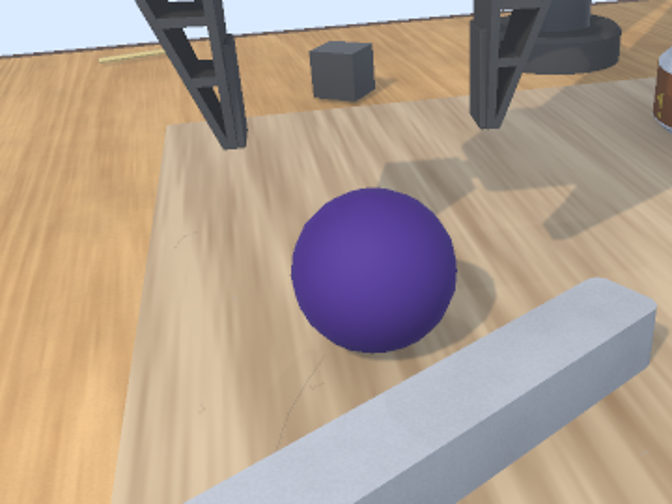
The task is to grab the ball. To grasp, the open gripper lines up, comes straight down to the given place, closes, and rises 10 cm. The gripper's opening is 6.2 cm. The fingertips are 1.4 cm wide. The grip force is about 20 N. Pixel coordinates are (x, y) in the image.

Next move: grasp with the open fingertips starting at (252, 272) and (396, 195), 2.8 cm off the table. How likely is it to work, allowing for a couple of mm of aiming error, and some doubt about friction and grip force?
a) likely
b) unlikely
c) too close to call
b
